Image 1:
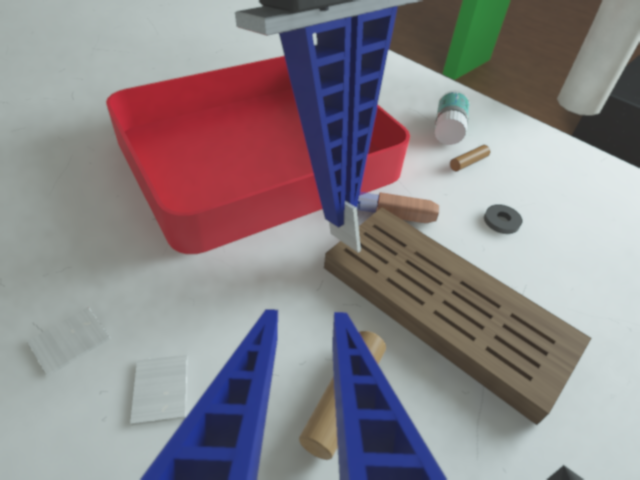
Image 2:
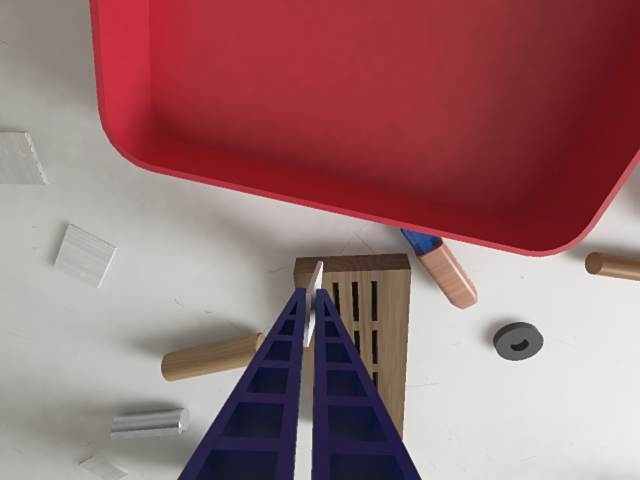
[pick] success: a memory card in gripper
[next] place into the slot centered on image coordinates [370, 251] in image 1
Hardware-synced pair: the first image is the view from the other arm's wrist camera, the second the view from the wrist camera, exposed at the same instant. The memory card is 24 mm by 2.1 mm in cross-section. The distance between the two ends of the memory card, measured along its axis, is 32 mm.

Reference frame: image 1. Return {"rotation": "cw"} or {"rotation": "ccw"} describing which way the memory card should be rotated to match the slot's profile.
{"rotation": "ccw"}
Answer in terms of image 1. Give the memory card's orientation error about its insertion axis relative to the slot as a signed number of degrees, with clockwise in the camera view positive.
8°
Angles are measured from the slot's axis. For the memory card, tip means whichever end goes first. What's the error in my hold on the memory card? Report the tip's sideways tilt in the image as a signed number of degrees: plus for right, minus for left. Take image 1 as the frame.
12°
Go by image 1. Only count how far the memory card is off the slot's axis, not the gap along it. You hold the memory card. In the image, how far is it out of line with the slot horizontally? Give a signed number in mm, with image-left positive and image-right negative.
+15.7 mm
